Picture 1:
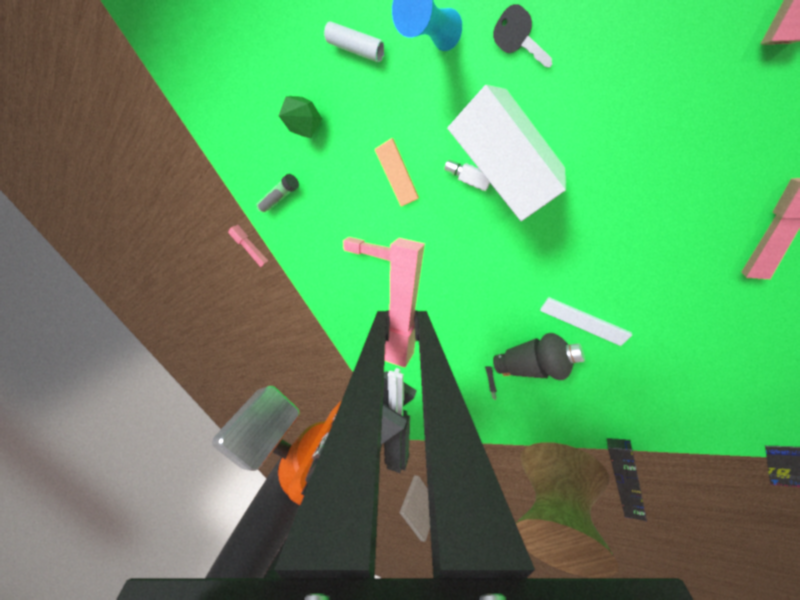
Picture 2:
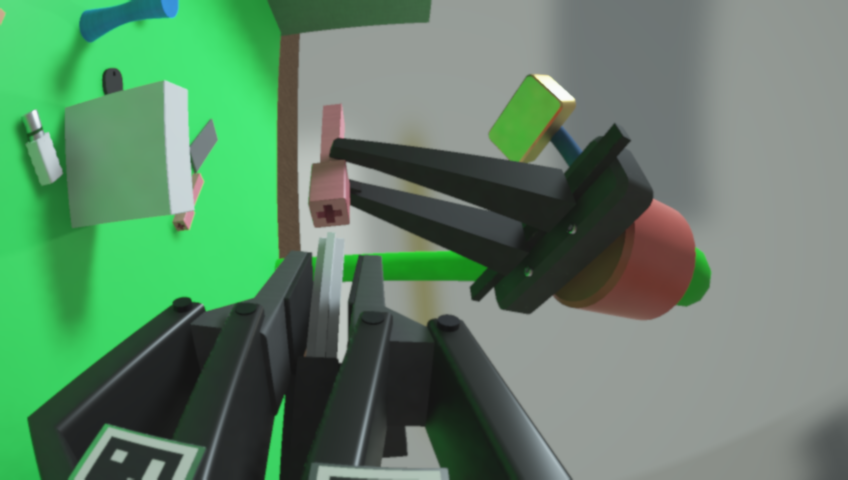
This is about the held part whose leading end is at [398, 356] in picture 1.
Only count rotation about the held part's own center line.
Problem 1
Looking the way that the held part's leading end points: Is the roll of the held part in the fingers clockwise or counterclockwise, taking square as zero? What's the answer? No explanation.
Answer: Clockwise
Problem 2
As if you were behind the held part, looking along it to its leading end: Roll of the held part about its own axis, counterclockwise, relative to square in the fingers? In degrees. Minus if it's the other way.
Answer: -24.0
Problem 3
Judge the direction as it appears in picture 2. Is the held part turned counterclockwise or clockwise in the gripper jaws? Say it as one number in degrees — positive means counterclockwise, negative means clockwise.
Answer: 24.0
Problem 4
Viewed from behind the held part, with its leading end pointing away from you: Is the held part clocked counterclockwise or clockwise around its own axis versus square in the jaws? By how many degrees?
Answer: 24.0 degrees clockwise
